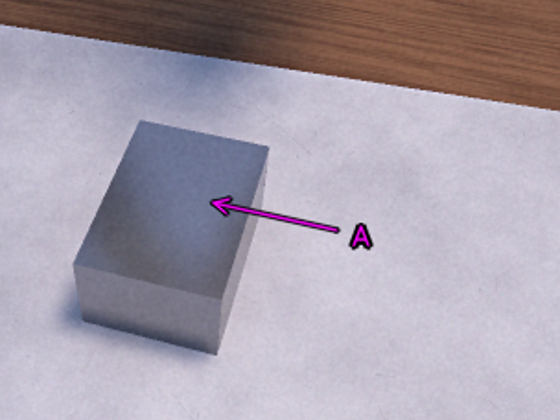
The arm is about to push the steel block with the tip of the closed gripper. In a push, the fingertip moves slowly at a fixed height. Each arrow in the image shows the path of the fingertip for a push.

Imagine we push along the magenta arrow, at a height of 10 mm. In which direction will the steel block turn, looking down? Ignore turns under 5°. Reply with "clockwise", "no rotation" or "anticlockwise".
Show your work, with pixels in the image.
The push goes from [336, 230] to [213, 203].
In the image, it goes mostly left.
The center of mass is at [177, 233]. Projected to the push's height, it's at [177, 248].
The push's line passes above the center of mass.
Pushing left, above the center of mass, turns it counterclockwise.
Answer: anticlockwise
